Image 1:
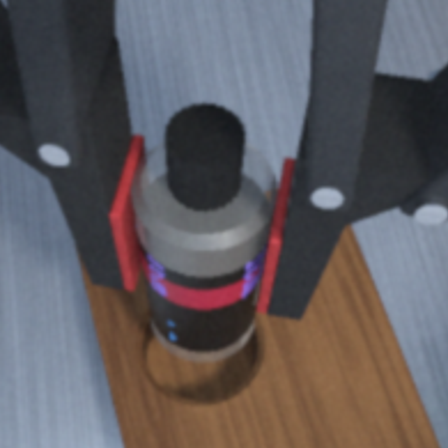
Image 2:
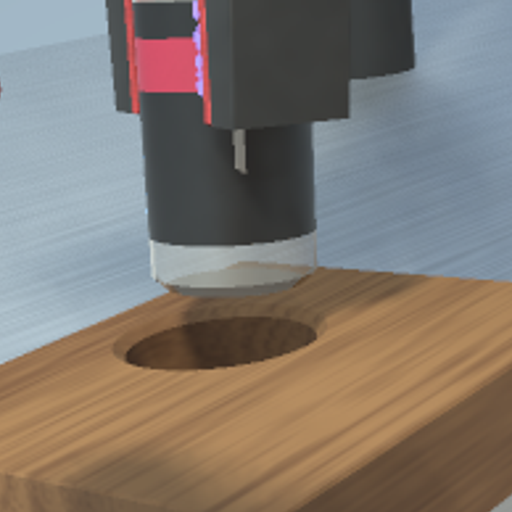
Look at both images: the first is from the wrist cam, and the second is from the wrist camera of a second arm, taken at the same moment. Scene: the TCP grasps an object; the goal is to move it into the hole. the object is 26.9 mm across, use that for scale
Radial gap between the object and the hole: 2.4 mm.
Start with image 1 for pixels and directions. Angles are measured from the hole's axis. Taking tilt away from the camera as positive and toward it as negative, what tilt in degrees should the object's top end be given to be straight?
-5°
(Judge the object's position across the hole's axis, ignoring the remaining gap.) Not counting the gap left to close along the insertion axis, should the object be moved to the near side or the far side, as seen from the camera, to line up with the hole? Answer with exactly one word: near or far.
near
